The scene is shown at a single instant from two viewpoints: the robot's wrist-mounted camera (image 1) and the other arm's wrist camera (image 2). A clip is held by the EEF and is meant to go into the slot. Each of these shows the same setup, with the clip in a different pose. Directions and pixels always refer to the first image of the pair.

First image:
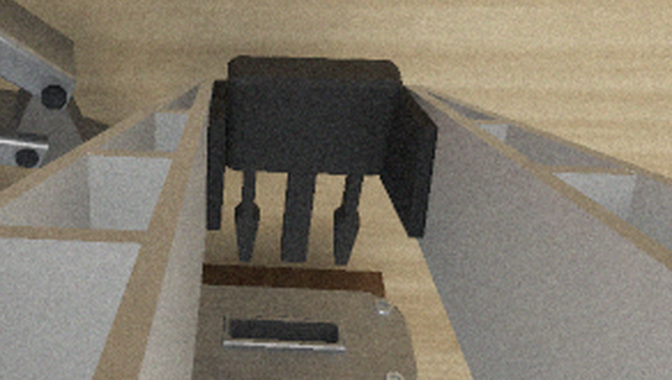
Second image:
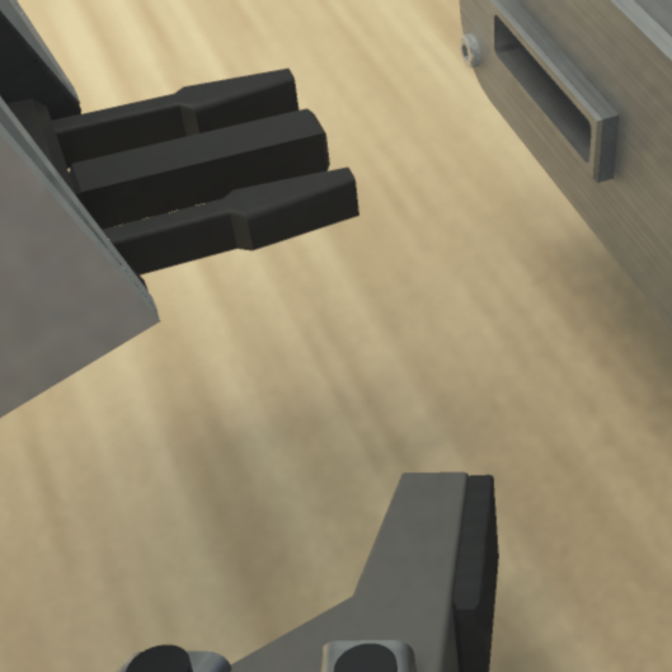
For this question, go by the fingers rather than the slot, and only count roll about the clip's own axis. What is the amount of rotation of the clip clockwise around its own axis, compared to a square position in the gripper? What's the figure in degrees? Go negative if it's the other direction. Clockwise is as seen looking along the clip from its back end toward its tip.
0
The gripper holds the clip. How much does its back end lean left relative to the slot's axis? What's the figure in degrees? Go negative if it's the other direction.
0
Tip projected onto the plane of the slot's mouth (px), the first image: (283, 330)
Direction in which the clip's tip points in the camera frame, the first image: [0.00, 0.76, 0.65]

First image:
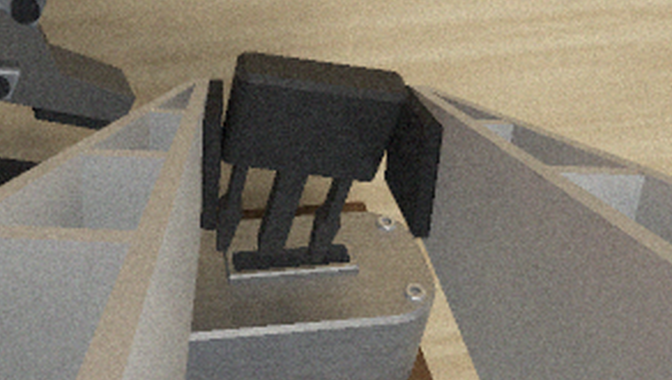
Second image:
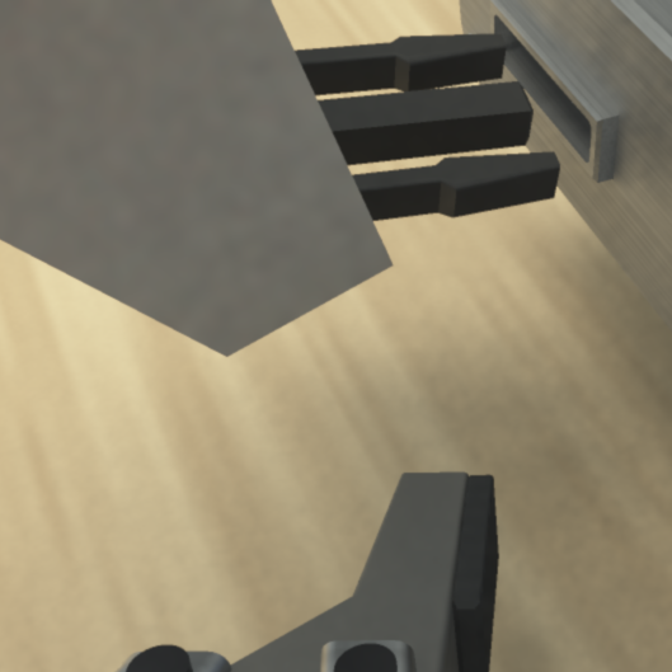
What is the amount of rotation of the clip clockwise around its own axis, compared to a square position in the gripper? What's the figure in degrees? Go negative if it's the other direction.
-1
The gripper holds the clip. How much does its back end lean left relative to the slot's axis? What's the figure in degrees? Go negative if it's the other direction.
-8
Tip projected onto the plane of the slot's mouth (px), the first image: (267, 261)
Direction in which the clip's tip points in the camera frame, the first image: [-0.13, 0.72, 0.68]

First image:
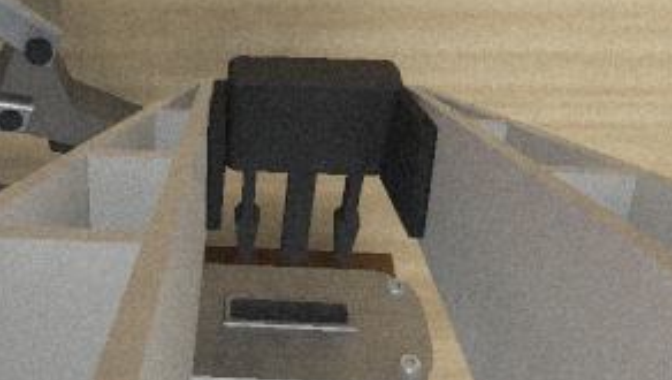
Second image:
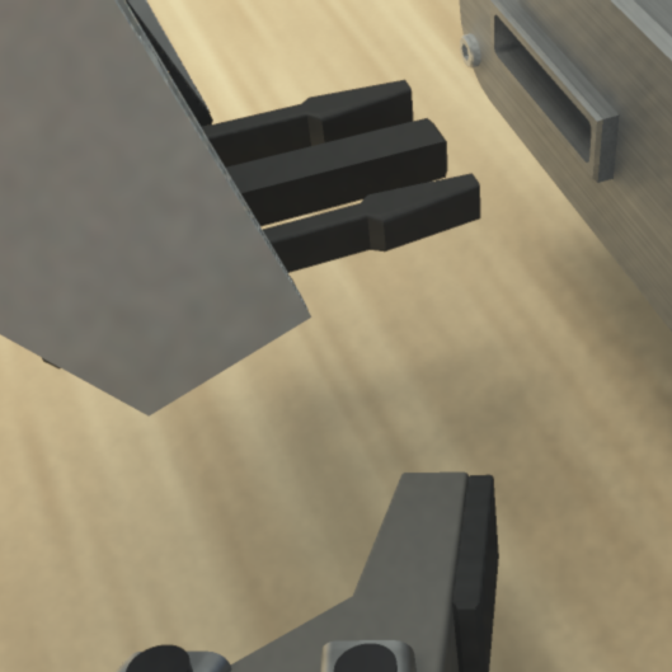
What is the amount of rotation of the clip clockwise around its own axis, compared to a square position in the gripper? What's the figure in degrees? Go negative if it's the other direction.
0
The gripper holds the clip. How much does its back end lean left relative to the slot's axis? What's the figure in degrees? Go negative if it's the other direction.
0
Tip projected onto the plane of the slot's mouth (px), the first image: (288, 293)
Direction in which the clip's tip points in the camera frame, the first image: [0.00, 0.76, 0.65]

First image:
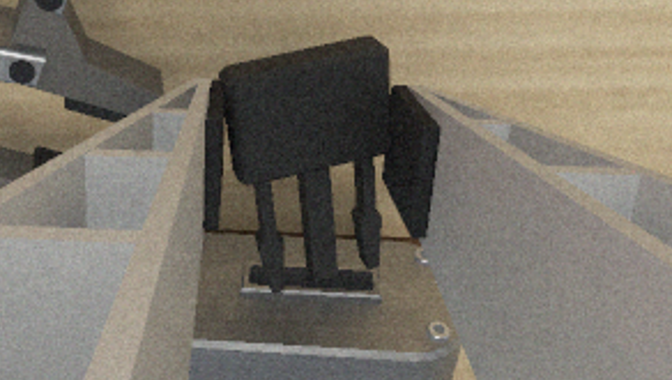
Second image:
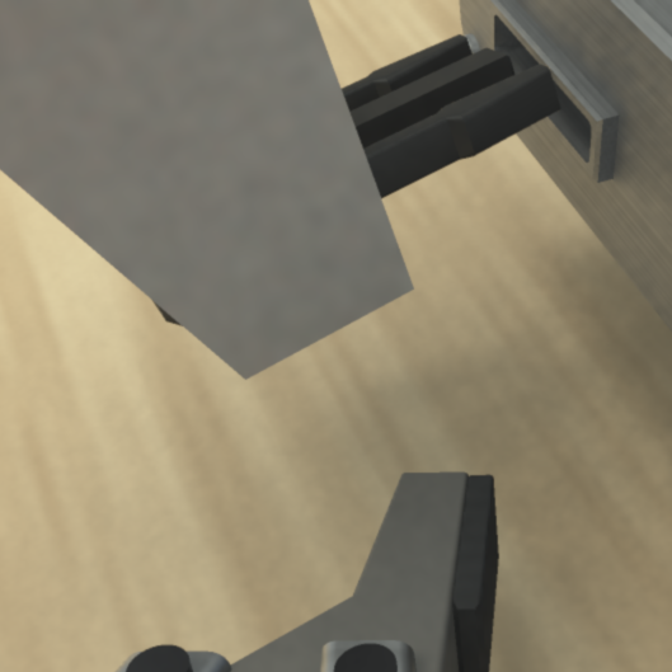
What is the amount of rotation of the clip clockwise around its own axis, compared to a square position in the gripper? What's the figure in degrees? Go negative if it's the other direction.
-15
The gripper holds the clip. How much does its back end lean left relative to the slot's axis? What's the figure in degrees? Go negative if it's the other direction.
8
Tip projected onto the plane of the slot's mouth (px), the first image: (321, 284)
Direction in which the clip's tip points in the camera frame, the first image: [0.15, 0.87, 0.46]

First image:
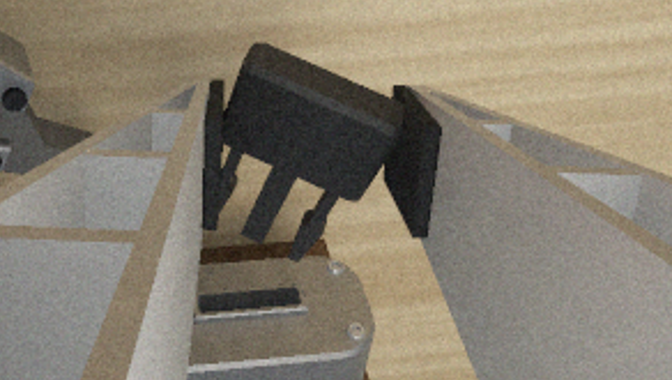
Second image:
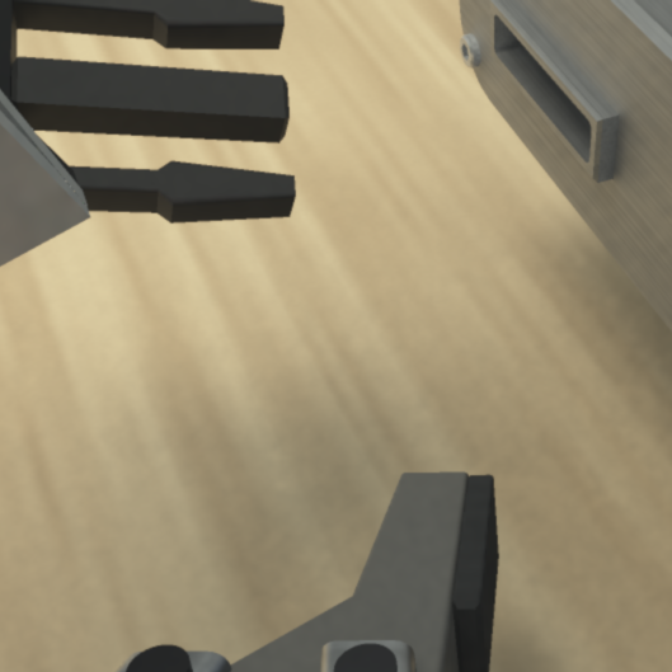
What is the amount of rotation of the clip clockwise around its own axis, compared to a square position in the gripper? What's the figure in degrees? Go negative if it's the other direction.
19
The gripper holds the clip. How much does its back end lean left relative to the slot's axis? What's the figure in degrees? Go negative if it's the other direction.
-13
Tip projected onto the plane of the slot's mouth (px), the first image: (248, 317)
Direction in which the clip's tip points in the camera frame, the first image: [-0.21, 0.60, 0.77]

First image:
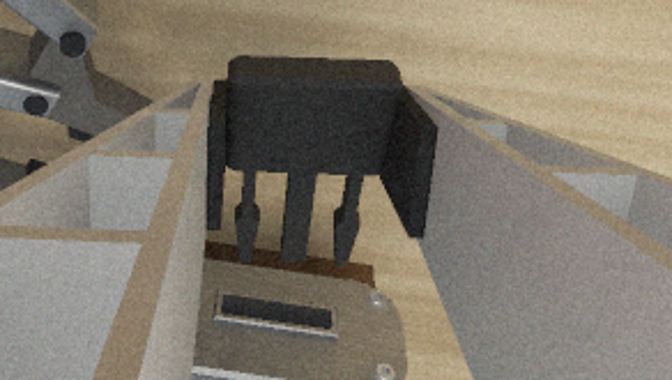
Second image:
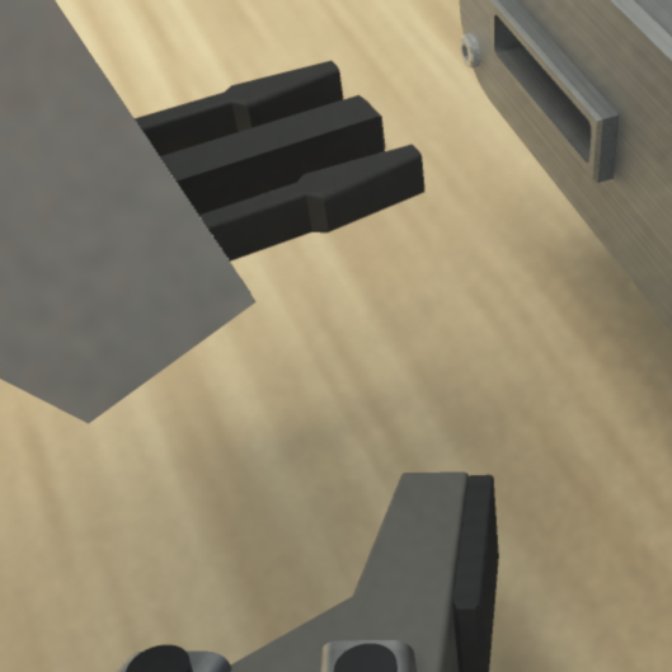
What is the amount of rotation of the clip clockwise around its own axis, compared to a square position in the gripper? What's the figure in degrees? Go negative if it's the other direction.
0
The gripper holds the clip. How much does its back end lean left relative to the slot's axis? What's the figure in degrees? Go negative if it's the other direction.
6
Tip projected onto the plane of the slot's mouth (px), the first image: (276, 312)
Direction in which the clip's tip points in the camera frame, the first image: [0.00, 0.76, 0.65]
